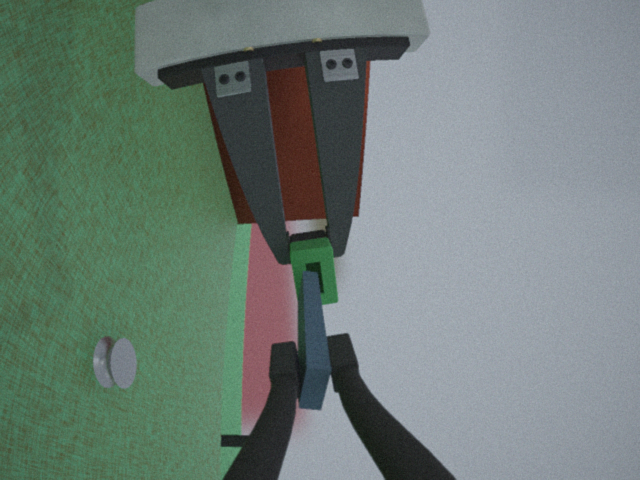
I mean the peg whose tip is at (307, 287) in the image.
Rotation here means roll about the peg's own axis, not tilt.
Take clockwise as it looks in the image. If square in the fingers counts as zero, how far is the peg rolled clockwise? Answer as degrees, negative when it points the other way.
+17
